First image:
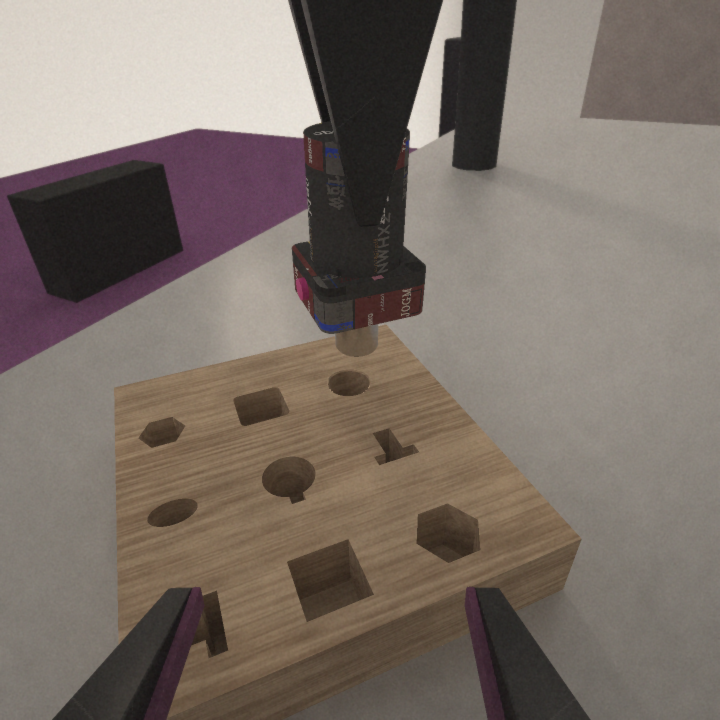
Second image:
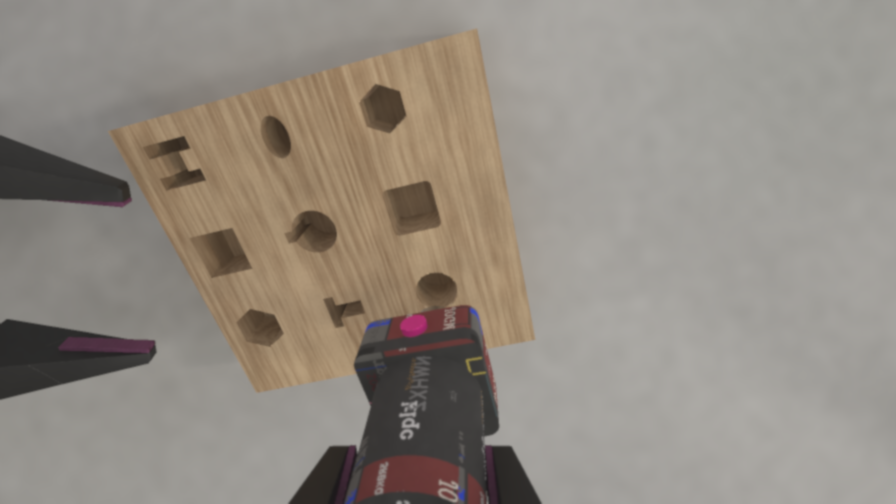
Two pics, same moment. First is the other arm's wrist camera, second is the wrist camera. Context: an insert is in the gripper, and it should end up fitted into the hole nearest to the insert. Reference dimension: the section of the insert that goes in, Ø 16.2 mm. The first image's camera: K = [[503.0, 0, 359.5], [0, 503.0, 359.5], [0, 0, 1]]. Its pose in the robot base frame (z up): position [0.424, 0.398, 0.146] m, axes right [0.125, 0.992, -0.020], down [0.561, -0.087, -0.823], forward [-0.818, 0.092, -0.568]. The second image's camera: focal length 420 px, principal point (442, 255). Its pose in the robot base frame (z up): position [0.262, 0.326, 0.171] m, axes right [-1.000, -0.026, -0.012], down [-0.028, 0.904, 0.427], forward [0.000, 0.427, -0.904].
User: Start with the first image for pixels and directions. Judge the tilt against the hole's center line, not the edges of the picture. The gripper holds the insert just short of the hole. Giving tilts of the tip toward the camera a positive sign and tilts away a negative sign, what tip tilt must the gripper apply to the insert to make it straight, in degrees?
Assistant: +2°
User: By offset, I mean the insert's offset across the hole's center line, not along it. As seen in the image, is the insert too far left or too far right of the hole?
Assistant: Too far right
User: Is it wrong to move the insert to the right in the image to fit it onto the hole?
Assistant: Yes
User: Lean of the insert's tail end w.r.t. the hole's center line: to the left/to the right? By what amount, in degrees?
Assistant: Right, 1°
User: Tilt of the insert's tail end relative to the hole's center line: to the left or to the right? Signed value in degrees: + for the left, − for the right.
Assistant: -1
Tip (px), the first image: (356, 344)
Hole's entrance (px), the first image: (348, 382)
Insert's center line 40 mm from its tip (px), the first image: (356, 246)
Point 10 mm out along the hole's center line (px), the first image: (348, 361)
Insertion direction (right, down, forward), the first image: [0.02, 0.82, 0.57]
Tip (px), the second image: (437, 323)
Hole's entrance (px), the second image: (436, 291)
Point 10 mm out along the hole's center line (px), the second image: (435, 304)
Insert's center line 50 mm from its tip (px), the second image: (424, 435)
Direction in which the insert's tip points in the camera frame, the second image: [0.05, -0.44, 0.90]
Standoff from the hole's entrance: 16.9 mm
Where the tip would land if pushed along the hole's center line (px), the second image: (438, 299)
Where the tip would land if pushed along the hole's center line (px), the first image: (357, 380)
